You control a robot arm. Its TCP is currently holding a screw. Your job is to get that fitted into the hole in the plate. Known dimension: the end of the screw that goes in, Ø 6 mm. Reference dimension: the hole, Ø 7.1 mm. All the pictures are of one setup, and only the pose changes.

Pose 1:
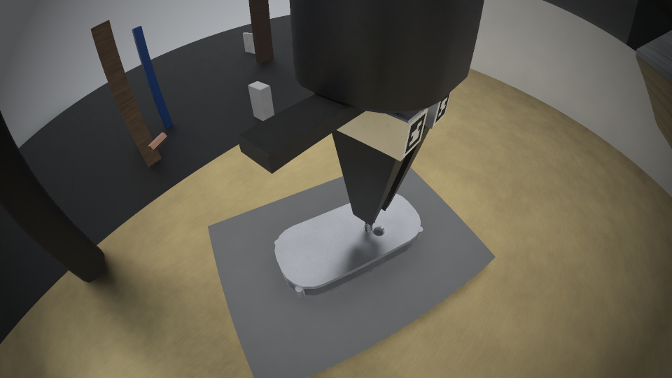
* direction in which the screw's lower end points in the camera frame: [-0.01, 0.69, 0.72]

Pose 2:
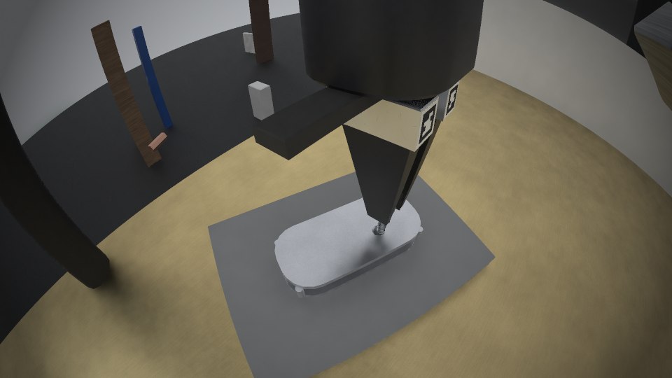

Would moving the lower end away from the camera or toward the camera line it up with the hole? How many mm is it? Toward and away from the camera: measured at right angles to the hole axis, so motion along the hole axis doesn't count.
1.0 mm away
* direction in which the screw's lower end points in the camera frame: [-0.02, 0.72, 0.70]

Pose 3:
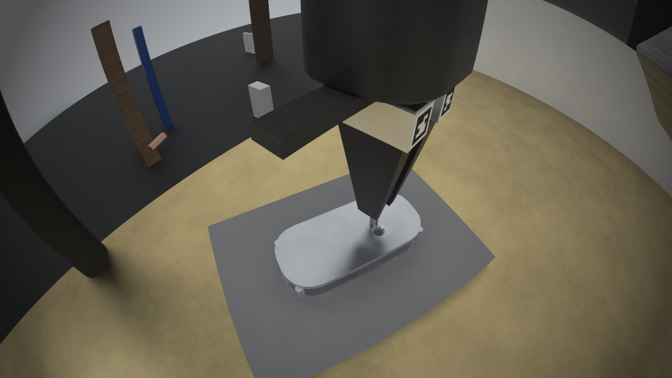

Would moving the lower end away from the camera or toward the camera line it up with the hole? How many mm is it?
1.8 mm toward
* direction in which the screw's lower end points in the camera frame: [0.02, 0.73, 0.69]

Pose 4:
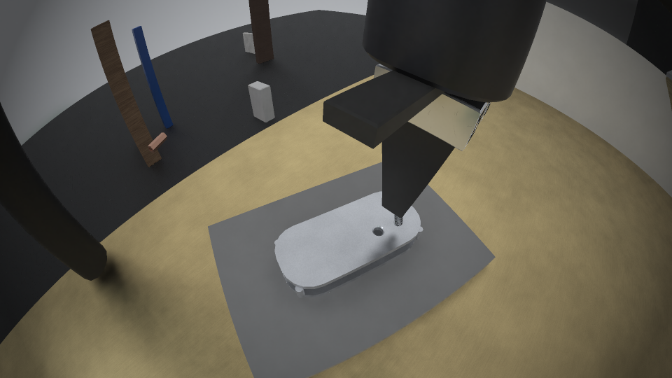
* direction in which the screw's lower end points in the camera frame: [0.14, 0.72, 0.68]
